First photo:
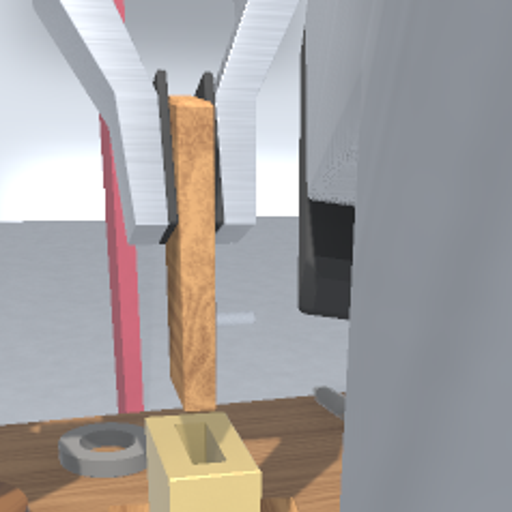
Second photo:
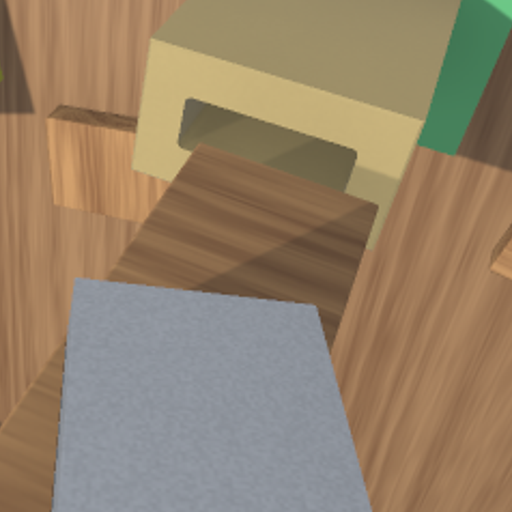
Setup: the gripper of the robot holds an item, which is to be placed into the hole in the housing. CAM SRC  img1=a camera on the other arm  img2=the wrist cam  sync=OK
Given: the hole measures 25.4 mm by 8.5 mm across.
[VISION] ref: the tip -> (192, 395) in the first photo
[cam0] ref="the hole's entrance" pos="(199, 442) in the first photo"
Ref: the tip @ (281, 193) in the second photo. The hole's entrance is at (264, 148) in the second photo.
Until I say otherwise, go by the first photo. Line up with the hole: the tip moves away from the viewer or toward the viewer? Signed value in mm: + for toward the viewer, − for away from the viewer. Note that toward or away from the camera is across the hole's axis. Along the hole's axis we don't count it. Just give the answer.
5.0
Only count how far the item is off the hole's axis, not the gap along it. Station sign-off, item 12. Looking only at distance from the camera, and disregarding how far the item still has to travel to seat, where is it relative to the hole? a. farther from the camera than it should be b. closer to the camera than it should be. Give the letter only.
a
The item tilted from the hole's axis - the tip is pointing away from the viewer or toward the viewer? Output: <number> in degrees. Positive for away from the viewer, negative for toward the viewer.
0.1
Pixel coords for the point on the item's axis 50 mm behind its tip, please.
(187, 184)
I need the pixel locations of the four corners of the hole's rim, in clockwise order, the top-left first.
(174, 424), (205, 422), (227, 461), (192, 464)
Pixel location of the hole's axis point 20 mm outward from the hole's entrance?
(198, 366)
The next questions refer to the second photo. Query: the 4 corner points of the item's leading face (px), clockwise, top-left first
(204, 144), (374, 204), (358, 242), (194, 183)
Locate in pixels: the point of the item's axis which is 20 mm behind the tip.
(237, 280)
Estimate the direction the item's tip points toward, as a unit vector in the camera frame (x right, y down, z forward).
[0.37, -0.59, 0.72]
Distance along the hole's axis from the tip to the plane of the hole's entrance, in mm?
10.5 mm
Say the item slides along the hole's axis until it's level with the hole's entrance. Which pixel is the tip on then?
(299, 156)
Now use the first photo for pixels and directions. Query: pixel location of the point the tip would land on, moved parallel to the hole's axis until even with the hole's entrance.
(193, 434)
